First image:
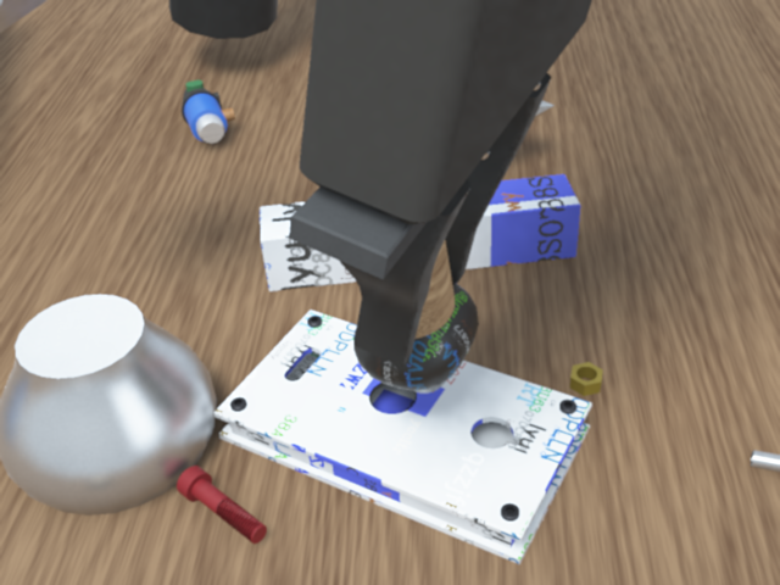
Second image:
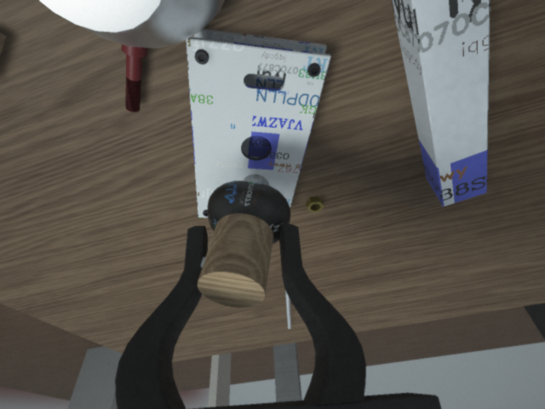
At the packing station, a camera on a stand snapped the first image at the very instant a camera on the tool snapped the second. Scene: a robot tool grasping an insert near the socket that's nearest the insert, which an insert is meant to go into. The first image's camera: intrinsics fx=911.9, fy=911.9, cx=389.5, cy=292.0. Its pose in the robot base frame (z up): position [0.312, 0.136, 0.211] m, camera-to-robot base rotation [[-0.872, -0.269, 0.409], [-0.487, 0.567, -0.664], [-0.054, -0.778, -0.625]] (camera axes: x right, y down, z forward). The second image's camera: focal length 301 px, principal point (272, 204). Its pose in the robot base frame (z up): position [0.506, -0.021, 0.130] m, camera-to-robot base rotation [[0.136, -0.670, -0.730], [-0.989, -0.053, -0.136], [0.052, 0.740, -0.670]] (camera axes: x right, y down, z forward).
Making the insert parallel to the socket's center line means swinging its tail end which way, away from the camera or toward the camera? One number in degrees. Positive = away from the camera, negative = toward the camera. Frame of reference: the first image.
8
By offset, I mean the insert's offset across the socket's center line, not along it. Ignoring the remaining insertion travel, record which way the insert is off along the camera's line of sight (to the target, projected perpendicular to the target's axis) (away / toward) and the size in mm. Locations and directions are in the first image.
Toward, 5.1 mm
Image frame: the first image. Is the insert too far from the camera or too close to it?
Too close to the camera, by 5.1 mm.
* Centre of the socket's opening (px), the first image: (392, 396)
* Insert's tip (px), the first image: (425, 375)
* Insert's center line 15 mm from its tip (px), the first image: (418, 342)
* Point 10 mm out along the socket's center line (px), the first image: (391, 373)
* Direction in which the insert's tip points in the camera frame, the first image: [0.16, 0.68, 0.72]
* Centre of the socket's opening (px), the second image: (256, 148)
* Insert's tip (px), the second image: (256, 184)
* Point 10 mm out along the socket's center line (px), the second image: (256, 161)
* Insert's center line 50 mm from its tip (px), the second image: (235, 274)
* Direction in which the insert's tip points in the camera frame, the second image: [0.11, -0.70, 0.71]
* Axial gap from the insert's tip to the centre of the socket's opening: 13.0 mm
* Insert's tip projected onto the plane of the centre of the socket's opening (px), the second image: (255, 166)
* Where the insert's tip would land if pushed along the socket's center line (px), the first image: (427, 407)
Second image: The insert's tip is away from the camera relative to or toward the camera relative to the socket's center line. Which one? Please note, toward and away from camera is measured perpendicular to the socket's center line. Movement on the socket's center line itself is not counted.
Away
